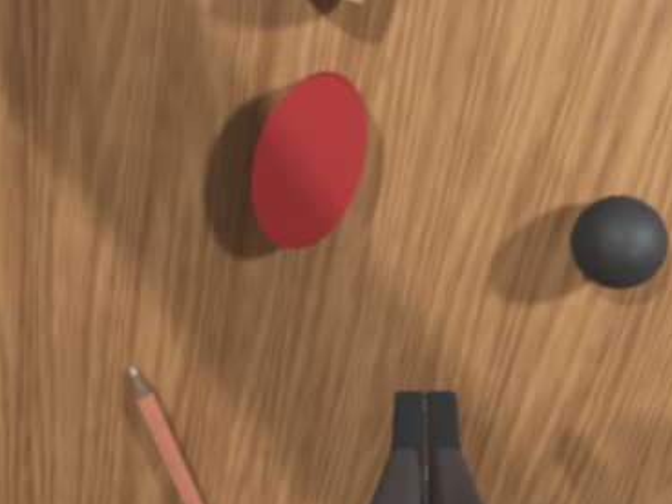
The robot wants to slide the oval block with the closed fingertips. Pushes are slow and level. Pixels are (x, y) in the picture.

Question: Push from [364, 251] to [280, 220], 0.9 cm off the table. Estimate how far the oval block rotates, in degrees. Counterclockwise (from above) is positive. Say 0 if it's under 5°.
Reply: -34

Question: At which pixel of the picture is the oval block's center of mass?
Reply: [310, 161]

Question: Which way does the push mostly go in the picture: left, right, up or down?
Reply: left
